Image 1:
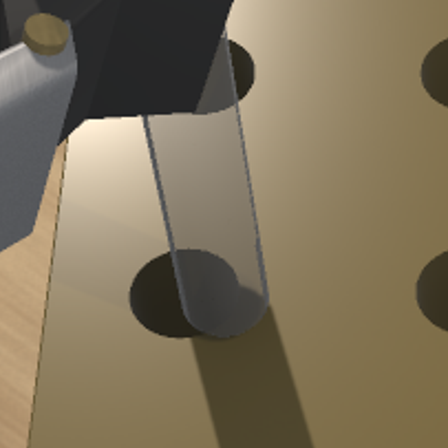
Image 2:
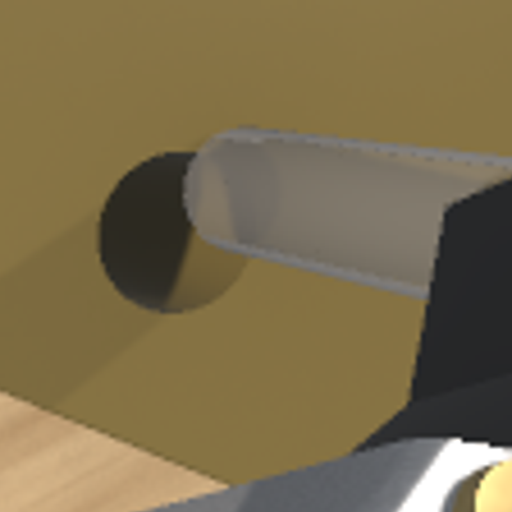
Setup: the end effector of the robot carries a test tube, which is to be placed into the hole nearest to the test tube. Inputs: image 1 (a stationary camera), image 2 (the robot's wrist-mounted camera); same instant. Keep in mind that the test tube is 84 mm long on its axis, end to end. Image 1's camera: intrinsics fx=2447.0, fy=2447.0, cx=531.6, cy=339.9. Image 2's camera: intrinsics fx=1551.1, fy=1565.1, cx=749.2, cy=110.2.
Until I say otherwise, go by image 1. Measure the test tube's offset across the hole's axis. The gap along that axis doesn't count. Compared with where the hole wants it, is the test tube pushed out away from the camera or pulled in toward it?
Pulled in
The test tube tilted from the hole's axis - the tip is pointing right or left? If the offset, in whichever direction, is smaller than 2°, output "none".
none
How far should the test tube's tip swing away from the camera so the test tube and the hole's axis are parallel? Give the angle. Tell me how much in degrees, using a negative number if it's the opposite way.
0
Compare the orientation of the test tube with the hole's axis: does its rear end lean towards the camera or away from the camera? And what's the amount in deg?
0°
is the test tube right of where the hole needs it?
yes
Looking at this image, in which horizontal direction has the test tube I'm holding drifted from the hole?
To the right.
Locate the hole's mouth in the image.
(184, 293)
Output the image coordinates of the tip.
(226, 304)
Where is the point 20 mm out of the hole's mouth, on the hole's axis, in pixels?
(166, 206)
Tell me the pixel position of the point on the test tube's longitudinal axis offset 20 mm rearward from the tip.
(210, 217)
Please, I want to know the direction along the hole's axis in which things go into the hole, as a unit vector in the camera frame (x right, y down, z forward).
[0.01, 0.57, 0.82]
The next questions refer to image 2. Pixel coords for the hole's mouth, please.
(179, 232)
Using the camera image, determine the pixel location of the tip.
(240, 188)
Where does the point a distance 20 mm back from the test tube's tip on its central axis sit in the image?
(340, 207)
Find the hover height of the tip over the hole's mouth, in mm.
1.1
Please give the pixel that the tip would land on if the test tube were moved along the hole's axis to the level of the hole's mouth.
(234, 187)
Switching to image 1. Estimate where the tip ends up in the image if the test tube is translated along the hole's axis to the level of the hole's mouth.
(227, 309)
